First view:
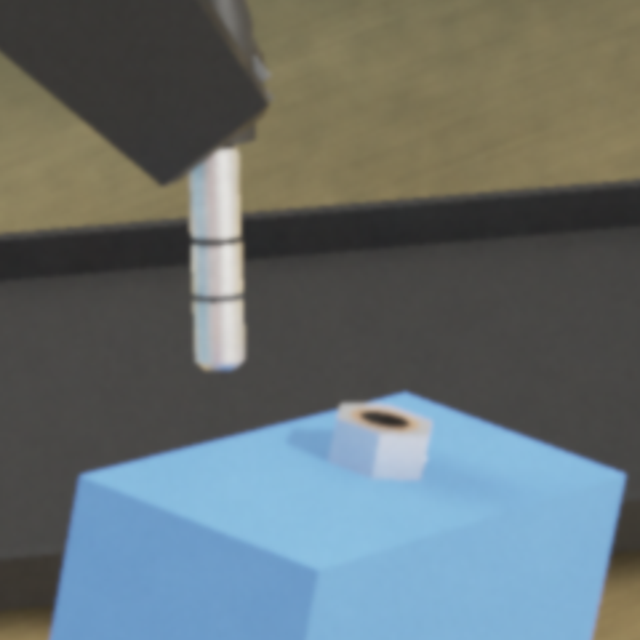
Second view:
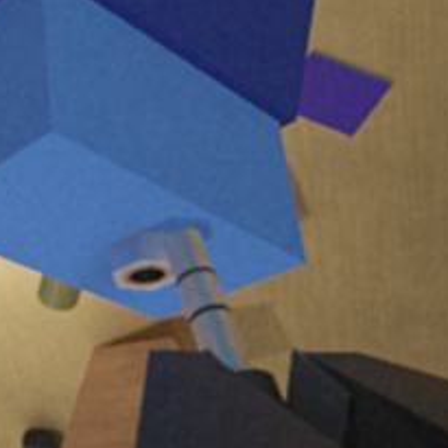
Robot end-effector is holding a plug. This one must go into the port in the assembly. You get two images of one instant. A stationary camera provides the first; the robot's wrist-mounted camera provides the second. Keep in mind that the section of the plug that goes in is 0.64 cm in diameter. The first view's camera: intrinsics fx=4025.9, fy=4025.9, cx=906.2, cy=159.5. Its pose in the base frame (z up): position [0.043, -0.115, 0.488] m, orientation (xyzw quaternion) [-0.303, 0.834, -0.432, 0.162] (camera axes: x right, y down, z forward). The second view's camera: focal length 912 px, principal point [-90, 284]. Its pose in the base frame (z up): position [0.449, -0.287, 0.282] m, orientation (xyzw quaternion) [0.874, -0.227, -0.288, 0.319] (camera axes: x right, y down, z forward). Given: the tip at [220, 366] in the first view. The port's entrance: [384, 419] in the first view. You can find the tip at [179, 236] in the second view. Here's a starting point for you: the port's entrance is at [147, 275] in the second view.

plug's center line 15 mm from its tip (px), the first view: [216, 254]
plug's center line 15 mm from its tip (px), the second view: [206, 308]
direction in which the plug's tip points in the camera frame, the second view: [-0.11, -0.79, 0.60]
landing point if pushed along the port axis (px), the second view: [177, 217]
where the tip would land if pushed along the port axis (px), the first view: [215, 394]
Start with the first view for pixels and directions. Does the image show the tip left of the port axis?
yes
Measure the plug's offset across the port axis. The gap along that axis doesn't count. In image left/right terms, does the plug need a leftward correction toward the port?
No
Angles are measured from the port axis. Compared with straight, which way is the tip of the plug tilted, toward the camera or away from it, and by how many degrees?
Toward the camera, 5.8°
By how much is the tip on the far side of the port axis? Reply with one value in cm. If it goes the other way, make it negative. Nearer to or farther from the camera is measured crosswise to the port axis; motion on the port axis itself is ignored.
-0.2
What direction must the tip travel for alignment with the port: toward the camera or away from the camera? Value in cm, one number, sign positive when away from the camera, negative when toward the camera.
0.2
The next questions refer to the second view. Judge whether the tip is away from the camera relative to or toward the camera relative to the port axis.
toward
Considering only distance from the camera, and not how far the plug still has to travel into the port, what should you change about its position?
Move it farther from the camera
